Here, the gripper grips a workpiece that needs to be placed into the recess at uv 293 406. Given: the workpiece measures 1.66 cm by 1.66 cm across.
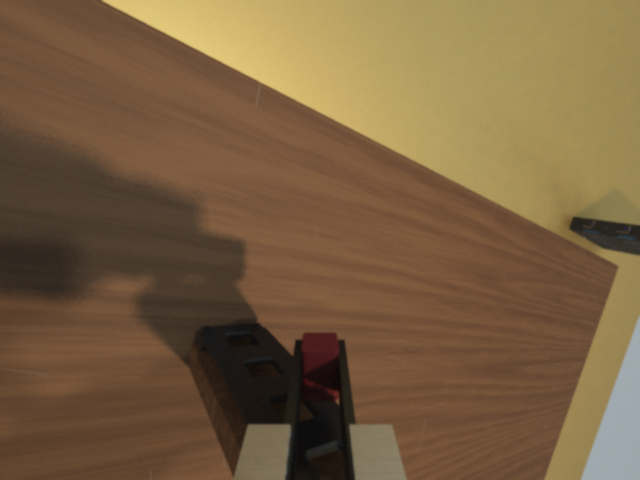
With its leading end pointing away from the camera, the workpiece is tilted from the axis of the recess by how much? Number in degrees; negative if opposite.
8

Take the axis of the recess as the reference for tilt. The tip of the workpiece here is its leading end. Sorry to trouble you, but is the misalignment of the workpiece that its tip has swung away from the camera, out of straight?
Yes
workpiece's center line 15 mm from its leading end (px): [320, 361]
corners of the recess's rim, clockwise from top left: [268, 398], [300, 392], [318, 414], [285, 423]

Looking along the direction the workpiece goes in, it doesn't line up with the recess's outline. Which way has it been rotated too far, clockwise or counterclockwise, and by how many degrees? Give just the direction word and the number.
clockwise 32

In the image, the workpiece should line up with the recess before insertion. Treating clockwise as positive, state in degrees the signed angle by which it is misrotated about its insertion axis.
+32°
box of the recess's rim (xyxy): [268, 392, 318, 423]
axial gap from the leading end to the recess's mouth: 6.6 mm

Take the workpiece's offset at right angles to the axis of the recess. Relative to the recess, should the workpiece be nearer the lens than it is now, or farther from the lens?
Nearer

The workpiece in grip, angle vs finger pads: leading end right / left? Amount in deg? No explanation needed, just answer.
0°

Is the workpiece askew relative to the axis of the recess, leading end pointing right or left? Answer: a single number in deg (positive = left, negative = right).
-10

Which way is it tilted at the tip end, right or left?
right
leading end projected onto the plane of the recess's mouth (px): [317, 401]
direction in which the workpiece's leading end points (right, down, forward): [0.00, 0.97, 0.25]
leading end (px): [320, 389]
